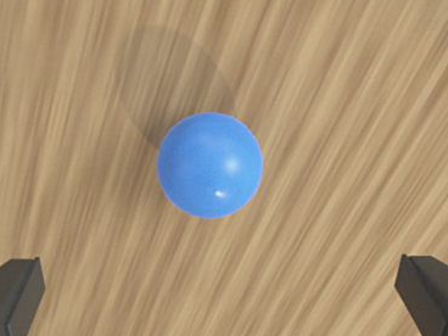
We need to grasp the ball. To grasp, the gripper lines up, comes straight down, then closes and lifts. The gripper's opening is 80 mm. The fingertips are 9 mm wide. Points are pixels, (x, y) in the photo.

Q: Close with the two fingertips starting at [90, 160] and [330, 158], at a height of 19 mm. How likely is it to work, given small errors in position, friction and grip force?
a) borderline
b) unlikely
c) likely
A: c
